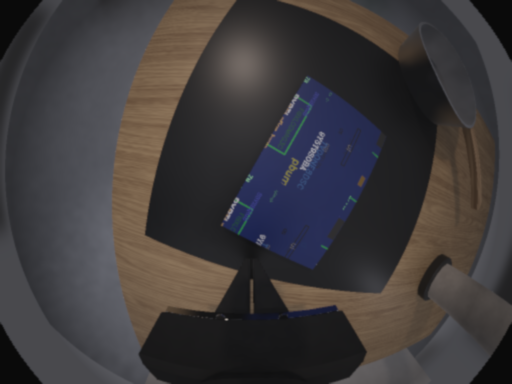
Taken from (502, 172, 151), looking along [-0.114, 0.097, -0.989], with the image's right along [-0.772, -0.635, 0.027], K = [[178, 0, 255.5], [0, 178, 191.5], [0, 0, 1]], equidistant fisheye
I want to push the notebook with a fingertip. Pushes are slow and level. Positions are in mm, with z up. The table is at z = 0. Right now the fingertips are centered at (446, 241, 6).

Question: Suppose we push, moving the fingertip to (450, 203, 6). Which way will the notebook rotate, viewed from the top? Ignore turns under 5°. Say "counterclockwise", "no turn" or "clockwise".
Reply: no turn

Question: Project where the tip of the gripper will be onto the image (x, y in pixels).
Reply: (275, 232)

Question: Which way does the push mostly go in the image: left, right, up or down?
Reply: up
